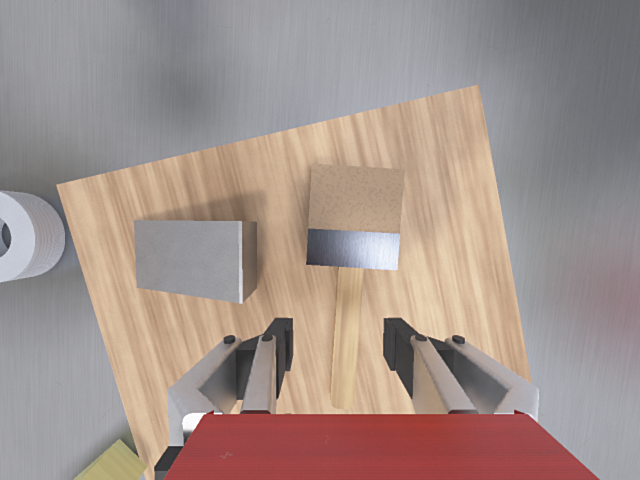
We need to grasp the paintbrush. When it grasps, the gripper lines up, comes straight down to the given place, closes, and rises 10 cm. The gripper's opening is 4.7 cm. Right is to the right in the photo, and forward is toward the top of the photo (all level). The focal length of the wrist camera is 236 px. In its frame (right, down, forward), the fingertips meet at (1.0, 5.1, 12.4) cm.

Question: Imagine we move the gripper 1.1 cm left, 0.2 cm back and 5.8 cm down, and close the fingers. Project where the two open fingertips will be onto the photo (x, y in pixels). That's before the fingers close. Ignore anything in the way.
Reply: (287, 302) and (348, 302)

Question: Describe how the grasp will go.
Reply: A finger hits the paintbrush on the way in.

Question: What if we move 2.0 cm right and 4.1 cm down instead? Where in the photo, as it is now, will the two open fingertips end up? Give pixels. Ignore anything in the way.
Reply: (328, 308) and (395, 308)
